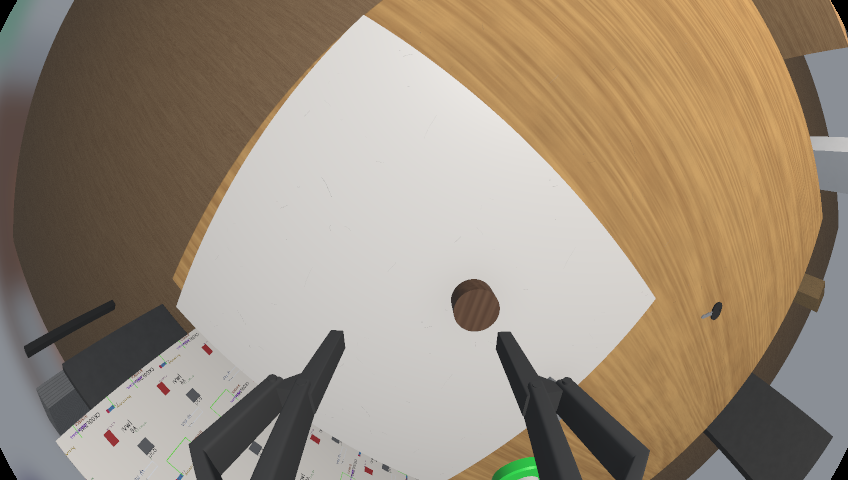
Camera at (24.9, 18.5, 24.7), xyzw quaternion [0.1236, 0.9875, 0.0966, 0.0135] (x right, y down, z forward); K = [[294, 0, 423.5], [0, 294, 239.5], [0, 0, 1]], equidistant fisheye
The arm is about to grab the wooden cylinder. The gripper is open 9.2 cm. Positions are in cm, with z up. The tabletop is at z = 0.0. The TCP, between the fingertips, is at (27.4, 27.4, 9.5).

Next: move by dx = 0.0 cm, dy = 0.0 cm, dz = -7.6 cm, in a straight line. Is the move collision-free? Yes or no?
No
